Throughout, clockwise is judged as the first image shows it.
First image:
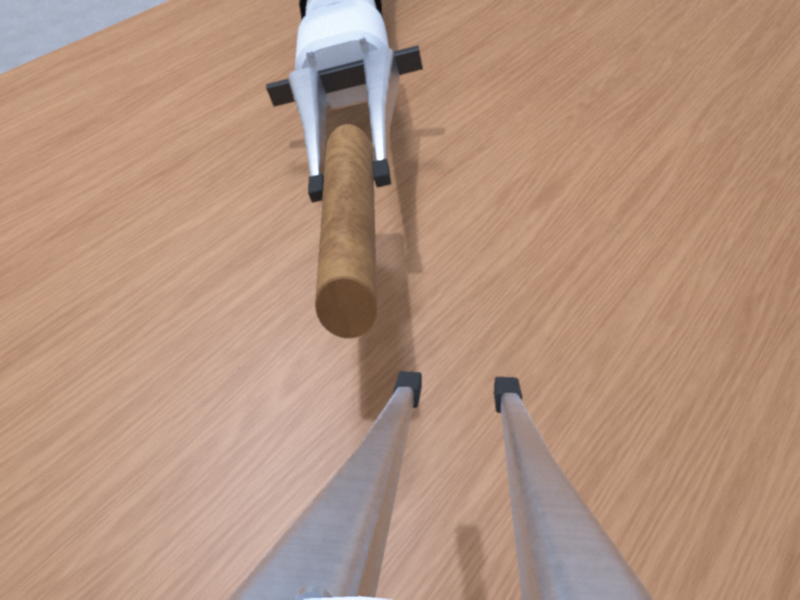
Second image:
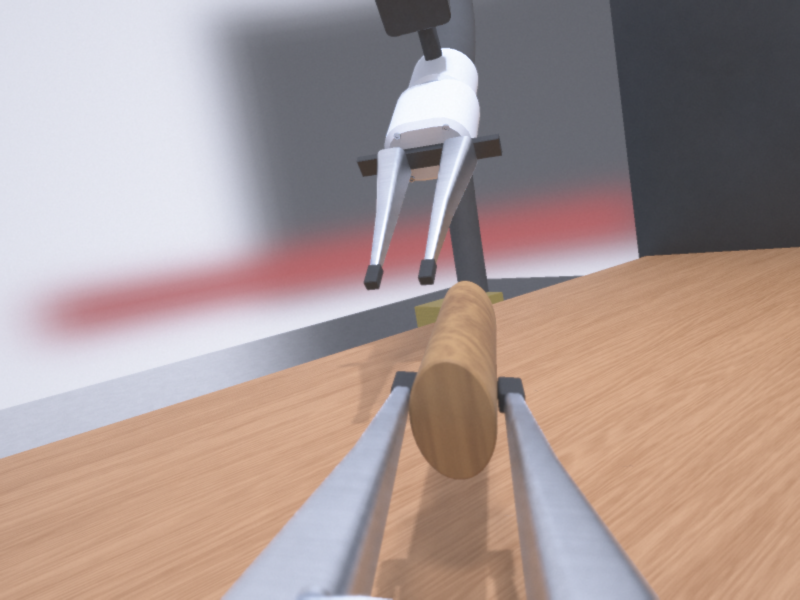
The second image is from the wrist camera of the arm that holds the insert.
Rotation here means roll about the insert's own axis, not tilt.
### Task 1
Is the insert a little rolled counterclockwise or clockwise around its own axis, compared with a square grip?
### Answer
Clockwise
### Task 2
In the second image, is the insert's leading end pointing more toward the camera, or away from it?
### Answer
Away
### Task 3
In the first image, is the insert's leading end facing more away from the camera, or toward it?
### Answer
Toward
